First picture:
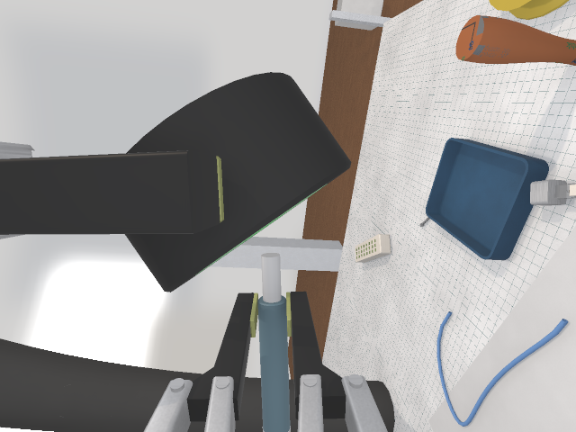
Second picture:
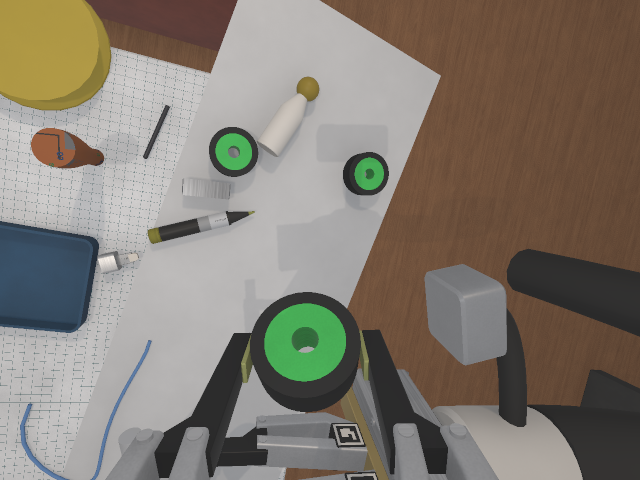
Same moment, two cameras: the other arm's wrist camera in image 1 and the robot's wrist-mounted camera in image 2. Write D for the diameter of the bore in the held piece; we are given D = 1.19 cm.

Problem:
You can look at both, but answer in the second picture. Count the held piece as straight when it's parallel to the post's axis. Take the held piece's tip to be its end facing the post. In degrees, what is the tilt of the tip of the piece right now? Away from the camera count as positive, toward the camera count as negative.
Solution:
+32°
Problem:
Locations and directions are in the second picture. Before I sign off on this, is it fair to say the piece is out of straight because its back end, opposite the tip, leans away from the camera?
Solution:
No
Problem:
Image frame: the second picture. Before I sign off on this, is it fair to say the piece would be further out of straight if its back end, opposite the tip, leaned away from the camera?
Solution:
No
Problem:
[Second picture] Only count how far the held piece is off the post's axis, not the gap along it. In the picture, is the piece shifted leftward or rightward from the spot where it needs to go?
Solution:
It's shifted rightward.
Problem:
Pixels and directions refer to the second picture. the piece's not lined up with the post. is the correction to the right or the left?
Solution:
to the left
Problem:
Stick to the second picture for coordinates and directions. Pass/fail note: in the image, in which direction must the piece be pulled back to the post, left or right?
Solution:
Left
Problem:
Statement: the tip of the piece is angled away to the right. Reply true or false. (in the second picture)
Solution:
true
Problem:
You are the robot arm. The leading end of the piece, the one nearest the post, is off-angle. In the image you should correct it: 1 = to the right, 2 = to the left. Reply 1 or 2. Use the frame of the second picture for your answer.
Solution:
2
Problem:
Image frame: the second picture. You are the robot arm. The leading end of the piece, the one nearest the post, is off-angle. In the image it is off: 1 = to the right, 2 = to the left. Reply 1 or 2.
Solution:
1
